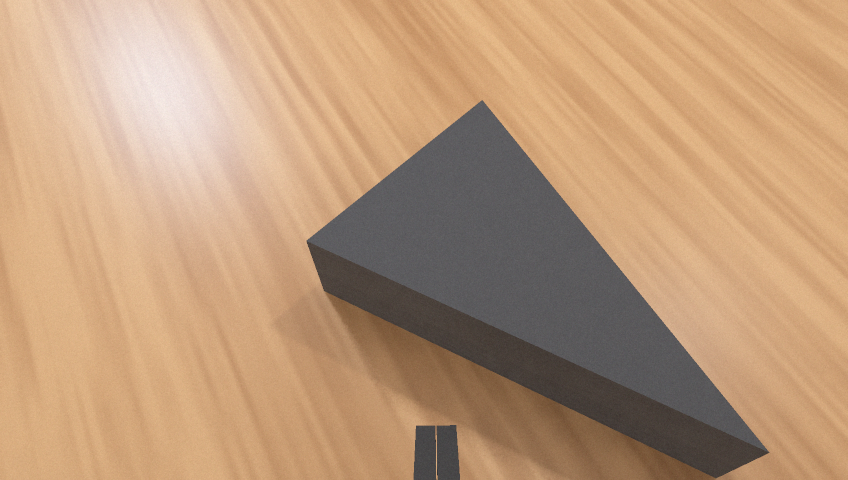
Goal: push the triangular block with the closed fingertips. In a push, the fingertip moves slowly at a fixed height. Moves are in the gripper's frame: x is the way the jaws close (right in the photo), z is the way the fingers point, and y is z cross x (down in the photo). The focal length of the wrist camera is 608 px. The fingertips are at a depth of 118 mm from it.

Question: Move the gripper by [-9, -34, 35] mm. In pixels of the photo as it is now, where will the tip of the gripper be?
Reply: [396, 252]

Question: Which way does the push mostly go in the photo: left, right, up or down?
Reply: up

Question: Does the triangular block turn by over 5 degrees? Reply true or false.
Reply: true
